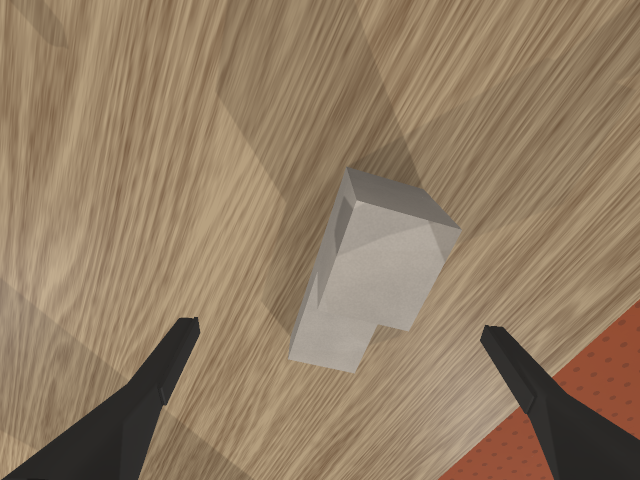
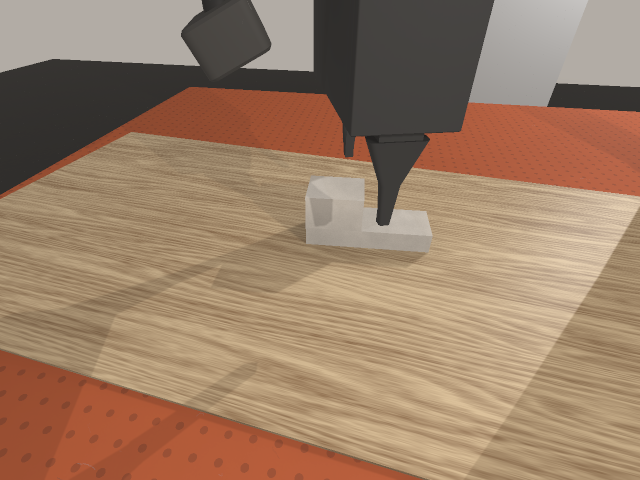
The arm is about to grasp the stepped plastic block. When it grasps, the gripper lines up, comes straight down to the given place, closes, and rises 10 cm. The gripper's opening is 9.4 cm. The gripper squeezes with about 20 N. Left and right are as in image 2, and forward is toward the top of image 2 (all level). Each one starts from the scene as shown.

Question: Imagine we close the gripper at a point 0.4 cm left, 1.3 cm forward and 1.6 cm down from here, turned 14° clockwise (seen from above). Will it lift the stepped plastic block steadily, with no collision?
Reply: Yes

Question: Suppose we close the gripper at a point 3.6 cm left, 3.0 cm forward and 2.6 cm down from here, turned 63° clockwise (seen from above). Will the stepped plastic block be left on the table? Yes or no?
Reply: Yes

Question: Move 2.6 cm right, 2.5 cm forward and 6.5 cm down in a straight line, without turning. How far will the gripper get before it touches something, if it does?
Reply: About 6.1 cm

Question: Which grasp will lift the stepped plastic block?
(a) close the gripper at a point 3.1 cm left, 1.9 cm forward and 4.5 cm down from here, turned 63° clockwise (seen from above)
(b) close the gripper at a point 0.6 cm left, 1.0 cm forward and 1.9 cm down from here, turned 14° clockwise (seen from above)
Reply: (b)

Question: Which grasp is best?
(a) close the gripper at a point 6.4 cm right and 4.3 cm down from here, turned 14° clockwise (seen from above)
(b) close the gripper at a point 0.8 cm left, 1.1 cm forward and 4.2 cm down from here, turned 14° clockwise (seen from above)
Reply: (b)

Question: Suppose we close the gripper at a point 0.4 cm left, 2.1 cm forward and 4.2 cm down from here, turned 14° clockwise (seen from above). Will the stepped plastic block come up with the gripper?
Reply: Yes.
